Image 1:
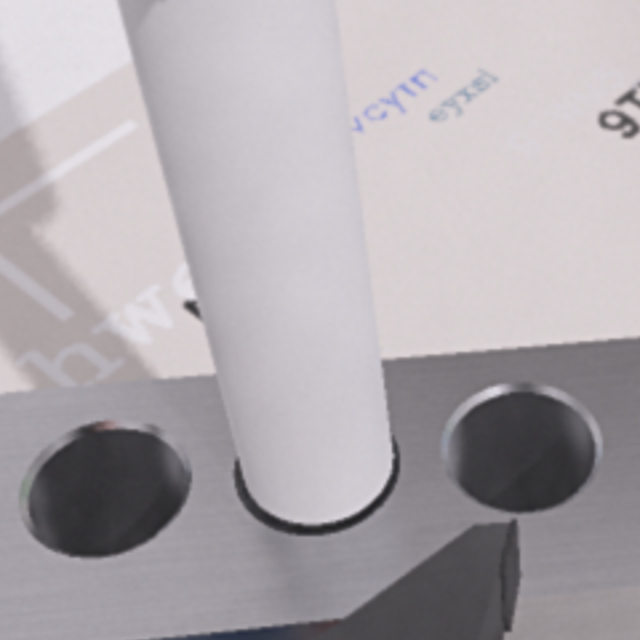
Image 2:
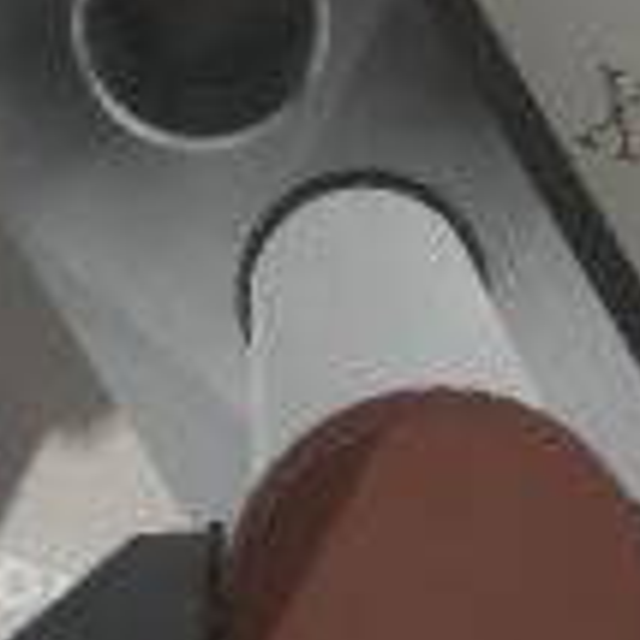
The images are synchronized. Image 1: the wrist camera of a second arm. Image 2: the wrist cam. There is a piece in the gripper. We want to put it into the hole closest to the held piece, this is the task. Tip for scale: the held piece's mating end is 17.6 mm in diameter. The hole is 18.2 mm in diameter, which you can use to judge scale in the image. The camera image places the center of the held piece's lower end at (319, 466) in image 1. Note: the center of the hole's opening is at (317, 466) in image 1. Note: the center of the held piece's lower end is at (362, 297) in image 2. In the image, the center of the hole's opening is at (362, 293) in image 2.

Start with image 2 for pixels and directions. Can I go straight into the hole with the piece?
Yes. It's lined up and straight, so slide it straight in.
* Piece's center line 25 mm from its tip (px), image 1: (293, 332)
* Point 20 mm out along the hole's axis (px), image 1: (297, 361)
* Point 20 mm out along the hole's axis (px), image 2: (374, 339)
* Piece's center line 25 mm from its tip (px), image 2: (377, 356)
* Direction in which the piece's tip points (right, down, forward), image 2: [-0.01, -0.14, 0.99]
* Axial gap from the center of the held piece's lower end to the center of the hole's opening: 0.2 mm
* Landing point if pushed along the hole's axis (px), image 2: (362, 297)
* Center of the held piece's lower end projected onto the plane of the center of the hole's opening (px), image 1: (319, 466)
